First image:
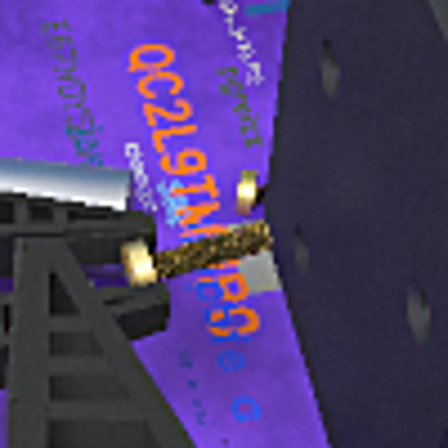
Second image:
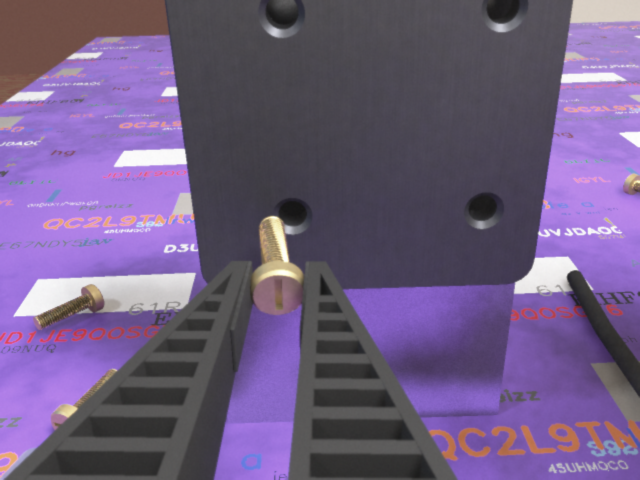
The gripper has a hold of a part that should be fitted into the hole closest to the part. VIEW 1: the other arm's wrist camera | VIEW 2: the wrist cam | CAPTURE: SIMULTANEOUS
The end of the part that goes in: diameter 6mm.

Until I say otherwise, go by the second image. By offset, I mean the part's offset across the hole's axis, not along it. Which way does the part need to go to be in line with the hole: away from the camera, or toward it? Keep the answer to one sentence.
It needs to go toward the camera.
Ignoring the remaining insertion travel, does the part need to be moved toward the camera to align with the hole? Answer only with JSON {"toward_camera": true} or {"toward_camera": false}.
{"toward_camera": true}
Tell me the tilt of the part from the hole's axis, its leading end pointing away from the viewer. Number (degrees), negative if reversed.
-5
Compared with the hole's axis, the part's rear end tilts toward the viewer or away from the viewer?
away
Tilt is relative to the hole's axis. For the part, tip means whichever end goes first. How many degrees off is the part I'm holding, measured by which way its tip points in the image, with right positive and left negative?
-6°
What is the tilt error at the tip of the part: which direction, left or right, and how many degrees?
Left, 6°
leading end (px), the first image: [267, 235]
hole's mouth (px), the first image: [300, 251]
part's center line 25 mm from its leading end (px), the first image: [134, 273]
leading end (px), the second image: [272, 226]
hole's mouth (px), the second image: [292, 216]
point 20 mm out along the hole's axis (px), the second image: [289, 256]
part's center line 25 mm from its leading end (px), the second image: [278, 292]
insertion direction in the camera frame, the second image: [-0.02, -0.48, 0.88]
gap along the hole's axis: 5.0 mm
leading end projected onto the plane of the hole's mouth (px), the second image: [273, 217]
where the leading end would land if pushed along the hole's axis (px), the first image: [294, 231]
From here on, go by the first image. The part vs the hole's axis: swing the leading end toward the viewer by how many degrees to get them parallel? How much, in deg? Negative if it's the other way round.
-2
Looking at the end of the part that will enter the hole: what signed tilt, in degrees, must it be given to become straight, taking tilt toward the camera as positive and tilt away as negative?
-2°
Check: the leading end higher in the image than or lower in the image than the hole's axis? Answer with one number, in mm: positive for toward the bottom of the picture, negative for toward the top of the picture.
-3.7
